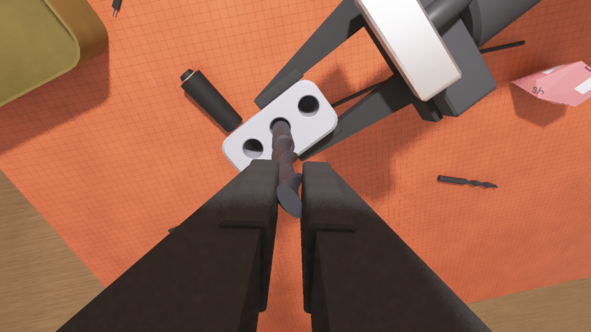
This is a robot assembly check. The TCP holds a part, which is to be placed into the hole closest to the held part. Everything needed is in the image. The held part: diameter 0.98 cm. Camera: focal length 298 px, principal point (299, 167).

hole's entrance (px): (280, 128)
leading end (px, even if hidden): (281, 129)
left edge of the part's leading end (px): (274, 129)
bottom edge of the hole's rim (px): (280, 138)
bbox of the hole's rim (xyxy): [269, 117, 290, 138]
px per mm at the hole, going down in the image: 1.7

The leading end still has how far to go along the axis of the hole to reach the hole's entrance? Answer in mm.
Can't tell exactly when looking along the axis: probably 0 to 17 mm. A side view would settle it.
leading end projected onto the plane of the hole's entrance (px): (281, 128)

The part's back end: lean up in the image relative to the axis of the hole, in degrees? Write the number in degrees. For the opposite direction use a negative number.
1.1

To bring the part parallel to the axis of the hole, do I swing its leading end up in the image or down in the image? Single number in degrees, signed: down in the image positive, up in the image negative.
-1.1

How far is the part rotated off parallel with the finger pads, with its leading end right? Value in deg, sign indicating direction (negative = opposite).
-3.6

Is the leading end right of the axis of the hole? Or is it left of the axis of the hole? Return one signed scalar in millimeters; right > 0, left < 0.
0.7

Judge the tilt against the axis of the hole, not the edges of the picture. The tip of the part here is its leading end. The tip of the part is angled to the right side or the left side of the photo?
It is angled to the left side.
